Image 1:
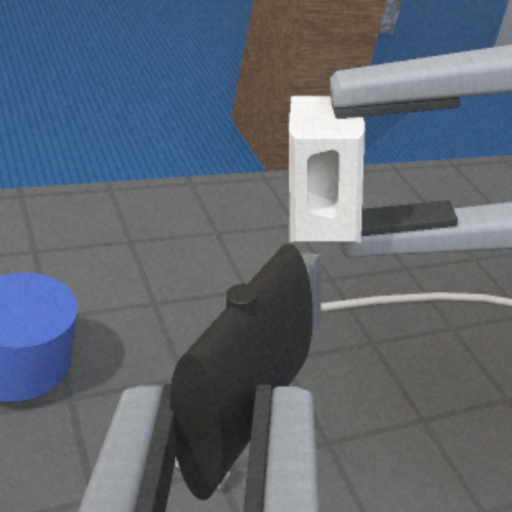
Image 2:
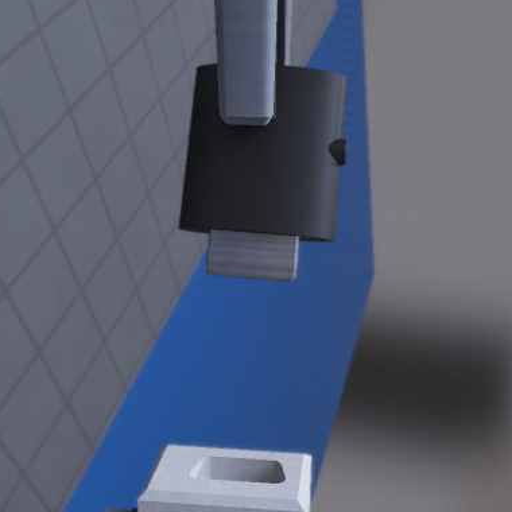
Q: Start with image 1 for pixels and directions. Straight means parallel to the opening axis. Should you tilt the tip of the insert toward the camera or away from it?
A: toward

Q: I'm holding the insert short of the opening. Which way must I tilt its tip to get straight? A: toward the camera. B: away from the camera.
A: A

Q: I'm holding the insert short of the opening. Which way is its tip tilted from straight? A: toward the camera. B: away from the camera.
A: B

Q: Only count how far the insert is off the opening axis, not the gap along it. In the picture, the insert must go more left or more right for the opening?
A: More right

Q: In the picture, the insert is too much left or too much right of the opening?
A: Too much left

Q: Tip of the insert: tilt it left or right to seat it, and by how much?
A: Left by 25.2°

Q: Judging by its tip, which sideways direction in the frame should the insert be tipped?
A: Left

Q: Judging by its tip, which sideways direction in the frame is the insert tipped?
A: Right

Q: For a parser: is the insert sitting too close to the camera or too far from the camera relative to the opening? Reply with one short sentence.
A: It is too close to the camera.
